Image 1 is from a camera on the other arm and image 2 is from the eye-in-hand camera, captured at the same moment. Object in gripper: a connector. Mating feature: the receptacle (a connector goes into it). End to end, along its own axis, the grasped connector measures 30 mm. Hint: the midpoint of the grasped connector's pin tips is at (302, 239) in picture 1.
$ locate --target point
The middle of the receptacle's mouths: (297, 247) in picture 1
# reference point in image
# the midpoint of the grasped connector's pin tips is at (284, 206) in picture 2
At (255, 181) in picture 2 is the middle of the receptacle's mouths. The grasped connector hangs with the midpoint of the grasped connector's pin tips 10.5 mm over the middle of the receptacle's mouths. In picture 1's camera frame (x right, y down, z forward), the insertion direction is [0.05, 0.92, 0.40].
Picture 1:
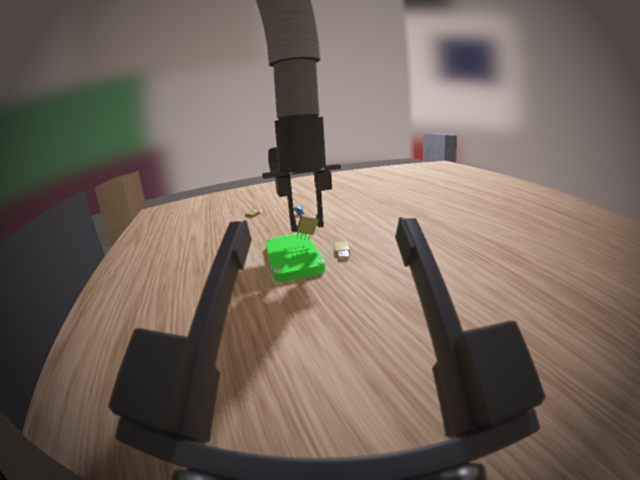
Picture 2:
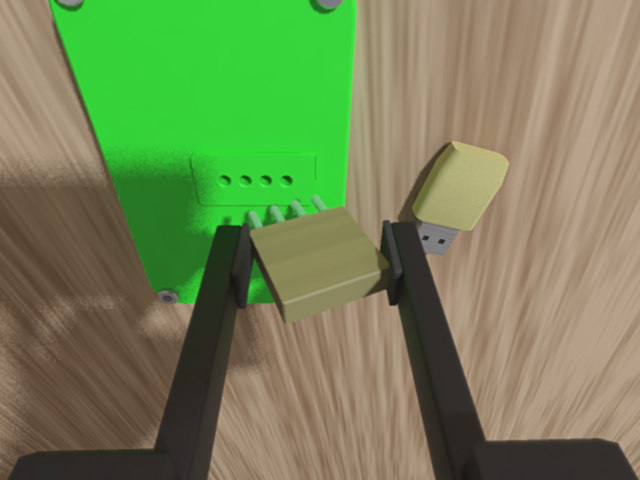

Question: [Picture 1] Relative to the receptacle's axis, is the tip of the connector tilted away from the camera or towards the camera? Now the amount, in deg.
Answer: 3° towards
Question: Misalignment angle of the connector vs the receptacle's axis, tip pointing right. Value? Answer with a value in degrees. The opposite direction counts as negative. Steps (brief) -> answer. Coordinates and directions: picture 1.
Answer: Tip at (302, 239)
20 mm back along its center line: (307, 224)
If it were straight, that would be at (301, 224)
The difference has a component of 6.4 px right
At about 0.84 px/mm, that's 6.4 / 0.84 = 7.6 mm
Its back end leans asin(7.6 / 20) = 22° that way, so its tip points left
=> -22
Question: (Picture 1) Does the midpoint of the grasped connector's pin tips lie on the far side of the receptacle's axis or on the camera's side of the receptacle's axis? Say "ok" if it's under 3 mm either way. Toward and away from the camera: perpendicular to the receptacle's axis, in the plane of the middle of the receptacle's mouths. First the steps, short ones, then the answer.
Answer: Picture 1: tip at (302, 239), receptacle at (297, 247)
Picture 2: tip at (284, 206), receptacle at (255, 181)
Let g be the gap along the axis, d the offset away from picture 1's camera, and s the offset to the right in picture 1
s ≈ 7.5 mm
In picture 1 it looks 9.8 mm out along the axis: 0.89 g + 0.45 d - 0.01 s = 9.8
In picture 2 it looks 4.3 mm out along the axis: 0.54 g - 0.84 d - 0.06 s = 4.3
Solving: g = 10.5 mm, d = 1.1 mm
=> ok
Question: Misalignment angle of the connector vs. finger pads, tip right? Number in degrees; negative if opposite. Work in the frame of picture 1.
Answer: -22
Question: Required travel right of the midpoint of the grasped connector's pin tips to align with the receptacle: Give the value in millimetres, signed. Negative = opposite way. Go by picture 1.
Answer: -7.5
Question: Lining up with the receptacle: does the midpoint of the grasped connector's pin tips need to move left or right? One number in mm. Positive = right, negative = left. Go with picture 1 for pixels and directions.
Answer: -7.5
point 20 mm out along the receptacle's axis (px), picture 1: (295, 233)
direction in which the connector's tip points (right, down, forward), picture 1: [-0.32, 0.91, 0.28]
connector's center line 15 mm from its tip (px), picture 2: (308, 246)
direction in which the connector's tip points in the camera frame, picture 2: [-0.40, -0.61, 0.69]
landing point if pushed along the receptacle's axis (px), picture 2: (286, 181)
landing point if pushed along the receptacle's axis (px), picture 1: (303, 246)
